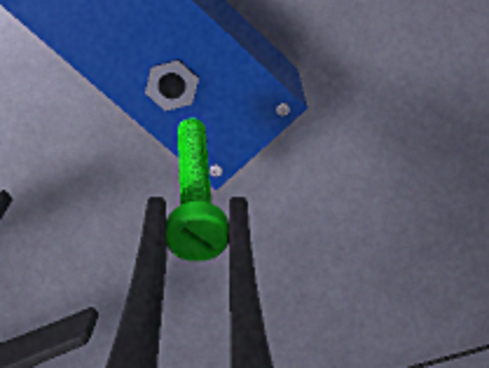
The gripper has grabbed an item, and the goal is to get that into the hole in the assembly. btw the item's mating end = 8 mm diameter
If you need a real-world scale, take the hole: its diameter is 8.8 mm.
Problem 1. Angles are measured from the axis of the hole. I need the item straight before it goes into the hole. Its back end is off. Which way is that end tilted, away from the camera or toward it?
Away from the camera.
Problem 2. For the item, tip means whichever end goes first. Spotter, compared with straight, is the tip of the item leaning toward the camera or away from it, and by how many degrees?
Toward the camera, 10°
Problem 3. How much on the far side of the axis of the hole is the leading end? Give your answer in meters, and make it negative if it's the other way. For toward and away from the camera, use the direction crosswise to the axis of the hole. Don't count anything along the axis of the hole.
0.0004
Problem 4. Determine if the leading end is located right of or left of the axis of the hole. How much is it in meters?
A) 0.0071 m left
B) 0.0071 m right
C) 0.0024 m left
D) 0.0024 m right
B
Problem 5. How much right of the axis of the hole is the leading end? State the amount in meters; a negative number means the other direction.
0.0071
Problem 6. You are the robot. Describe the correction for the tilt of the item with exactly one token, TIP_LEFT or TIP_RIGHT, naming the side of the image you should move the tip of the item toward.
TIP_RIGHT
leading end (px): (191, 129)
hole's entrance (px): (171, 86)
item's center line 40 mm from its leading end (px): (197, 225)
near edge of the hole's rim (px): (173, 72)
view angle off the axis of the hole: 22°
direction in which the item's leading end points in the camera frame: [-0.03, -0.59, 0.81]
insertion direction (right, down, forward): [0.03, -0.44, 0.90]
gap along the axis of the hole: 0.0291 m
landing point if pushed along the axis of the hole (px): (194, 89)
